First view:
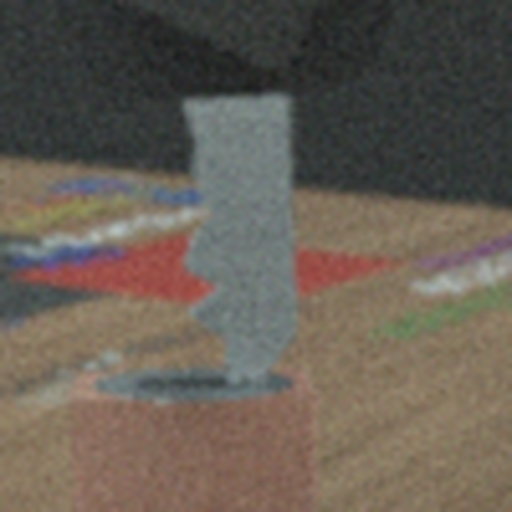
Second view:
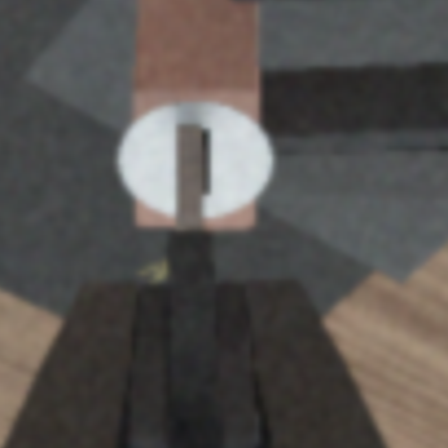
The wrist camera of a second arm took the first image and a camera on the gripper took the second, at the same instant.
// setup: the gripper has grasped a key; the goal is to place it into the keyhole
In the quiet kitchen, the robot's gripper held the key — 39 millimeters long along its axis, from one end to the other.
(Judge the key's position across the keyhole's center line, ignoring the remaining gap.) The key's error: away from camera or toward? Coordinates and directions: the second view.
Toward the camera.
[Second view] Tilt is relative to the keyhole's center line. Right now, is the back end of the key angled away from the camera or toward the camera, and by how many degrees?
Away from the camera, 2 degrees
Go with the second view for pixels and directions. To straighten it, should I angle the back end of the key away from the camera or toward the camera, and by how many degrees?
Toward the camera, 2 degrees
